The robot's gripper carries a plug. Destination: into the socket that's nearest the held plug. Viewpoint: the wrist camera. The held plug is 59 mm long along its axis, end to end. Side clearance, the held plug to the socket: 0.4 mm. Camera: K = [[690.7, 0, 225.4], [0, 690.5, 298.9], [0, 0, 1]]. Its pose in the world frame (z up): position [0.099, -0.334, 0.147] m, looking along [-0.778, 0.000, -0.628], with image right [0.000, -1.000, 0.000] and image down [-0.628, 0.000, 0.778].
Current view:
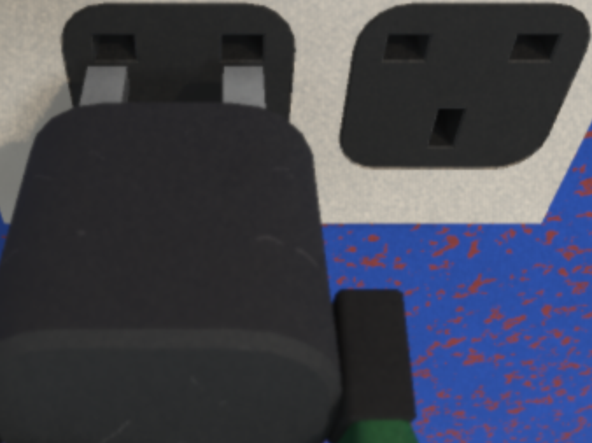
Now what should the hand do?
It's lined up and straight, so slide it straight in.
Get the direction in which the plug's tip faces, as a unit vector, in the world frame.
[0.00, 0.00, -1.00]
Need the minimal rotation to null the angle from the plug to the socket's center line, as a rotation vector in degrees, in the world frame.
[0, 0, 0]
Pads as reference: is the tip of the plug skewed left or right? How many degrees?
0°
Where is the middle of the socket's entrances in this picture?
[181, 95]
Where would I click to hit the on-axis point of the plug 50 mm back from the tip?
[163, 361]
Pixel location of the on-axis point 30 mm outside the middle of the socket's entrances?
[173, 209]
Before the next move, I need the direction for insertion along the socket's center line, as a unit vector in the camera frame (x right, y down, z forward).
[0.00, -0.78, 0.63]
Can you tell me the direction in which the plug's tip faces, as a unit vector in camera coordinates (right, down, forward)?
[0.00, -0.78, 0.63]
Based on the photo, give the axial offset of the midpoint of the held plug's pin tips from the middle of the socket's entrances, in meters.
0.008 m
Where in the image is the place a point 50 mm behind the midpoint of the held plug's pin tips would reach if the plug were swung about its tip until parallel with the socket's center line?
[162, 361]
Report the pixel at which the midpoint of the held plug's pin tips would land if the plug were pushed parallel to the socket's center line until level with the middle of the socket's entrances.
[181, 95]
